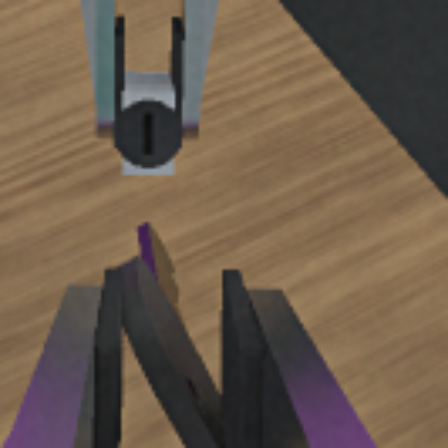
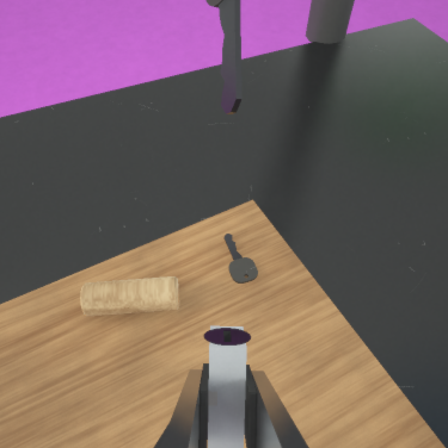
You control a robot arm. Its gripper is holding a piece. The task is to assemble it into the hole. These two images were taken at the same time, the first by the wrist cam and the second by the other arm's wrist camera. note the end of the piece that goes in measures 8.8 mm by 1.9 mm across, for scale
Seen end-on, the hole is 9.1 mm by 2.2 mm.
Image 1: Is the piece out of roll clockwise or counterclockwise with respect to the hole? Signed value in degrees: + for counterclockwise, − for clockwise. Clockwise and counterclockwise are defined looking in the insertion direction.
30
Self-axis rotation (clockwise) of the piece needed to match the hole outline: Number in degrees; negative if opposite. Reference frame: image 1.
30
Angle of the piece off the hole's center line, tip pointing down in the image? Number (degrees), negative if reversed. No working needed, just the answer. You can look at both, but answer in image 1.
-3
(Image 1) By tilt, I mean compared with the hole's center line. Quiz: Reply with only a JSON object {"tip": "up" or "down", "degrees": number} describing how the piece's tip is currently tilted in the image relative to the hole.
{"tip": "up", "degrees": 3}
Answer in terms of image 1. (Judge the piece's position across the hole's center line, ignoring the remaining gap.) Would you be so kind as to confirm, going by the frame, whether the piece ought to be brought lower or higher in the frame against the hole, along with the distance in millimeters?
Higher, 4 mm
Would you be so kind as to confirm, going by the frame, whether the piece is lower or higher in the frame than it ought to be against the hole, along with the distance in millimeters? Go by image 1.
Lower, 4 mm
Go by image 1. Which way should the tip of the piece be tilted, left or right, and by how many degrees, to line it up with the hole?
Right, 2 degrees
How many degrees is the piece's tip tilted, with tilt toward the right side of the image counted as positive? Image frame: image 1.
-2°
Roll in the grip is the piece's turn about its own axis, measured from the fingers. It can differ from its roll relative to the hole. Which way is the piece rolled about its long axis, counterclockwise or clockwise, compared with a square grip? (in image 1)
Counterclockwise
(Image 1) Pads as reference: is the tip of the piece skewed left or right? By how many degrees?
Left, 3°
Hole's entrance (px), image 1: [148, 133]
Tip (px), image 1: [155, 242]
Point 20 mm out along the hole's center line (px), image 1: [149, 152]
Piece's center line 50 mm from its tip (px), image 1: [182, 396]
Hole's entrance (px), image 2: [227, 336]
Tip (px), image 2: [231, 113]
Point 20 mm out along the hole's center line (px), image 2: [228, 273]
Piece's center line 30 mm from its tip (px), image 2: [229, 4]
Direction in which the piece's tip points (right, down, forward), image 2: [0.03, 0.99, 0.12]
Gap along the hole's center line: 67 mm
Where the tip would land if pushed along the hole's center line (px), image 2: [226, 331]
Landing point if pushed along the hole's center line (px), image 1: [149, 154]
